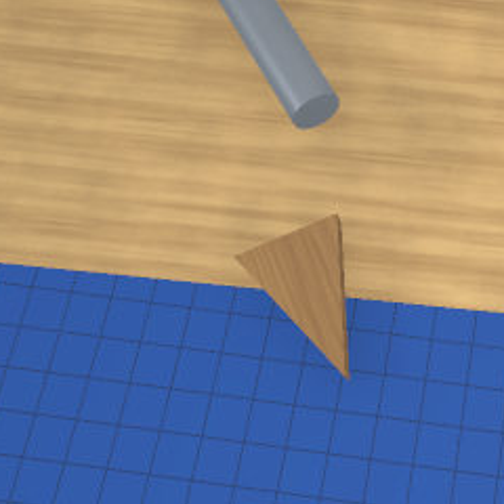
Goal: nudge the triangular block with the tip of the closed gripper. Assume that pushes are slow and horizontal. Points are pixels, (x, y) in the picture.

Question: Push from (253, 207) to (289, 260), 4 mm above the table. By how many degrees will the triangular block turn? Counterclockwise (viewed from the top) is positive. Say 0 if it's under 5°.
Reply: 0
